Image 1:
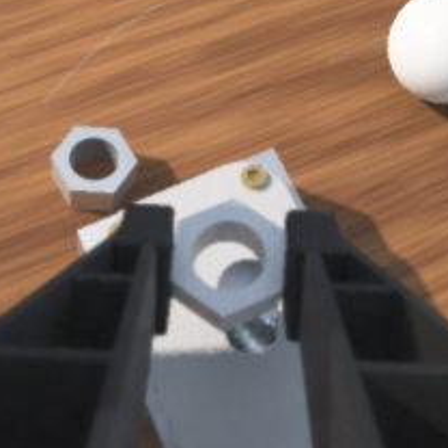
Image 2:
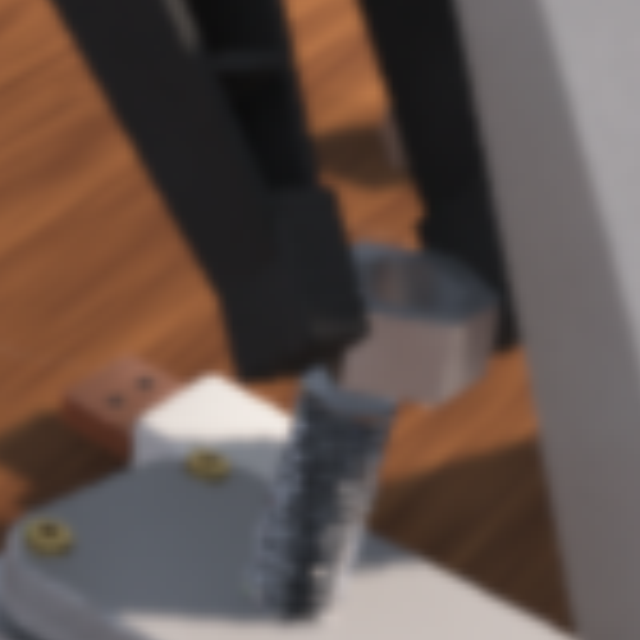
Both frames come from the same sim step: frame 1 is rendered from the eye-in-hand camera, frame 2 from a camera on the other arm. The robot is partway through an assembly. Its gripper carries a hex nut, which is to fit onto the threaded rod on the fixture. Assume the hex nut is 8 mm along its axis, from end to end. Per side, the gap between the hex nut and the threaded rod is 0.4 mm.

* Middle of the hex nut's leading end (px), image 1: (227, 274)
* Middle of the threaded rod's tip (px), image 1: (247, 286)
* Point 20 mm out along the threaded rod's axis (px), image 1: (244, 239)
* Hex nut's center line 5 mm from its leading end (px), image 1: (228, 263)
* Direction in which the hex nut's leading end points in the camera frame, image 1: [0.01, 0.41, 0.91]
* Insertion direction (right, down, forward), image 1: [0.08, 0.41, 0.91]
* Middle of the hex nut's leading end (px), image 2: (390, 361)
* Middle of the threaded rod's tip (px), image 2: (350, 390)
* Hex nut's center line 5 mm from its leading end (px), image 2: (399, 315)
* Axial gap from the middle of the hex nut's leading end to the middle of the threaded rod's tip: 3.4 mm
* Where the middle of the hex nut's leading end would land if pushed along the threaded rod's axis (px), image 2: (381, 393)
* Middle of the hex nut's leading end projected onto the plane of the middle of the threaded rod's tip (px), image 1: (228, 282)

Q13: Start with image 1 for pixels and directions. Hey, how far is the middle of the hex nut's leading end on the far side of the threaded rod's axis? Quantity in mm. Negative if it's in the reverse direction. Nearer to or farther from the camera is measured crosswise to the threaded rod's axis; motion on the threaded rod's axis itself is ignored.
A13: 1.1

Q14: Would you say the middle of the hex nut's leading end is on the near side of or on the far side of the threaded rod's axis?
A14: Far side

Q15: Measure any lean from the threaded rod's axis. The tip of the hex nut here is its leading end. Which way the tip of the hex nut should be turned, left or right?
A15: It should be turned to the right.

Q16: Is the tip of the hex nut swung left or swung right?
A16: It's swung left.

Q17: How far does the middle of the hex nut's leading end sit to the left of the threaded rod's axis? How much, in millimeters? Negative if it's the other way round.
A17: 3.0

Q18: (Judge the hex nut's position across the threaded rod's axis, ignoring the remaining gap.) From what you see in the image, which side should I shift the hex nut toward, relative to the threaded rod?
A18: The right

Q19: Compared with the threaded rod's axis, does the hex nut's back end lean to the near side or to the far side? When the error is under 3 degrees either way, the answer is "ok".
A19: ok

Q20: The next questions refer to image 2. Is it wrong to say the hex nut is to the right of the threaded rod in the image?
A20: No
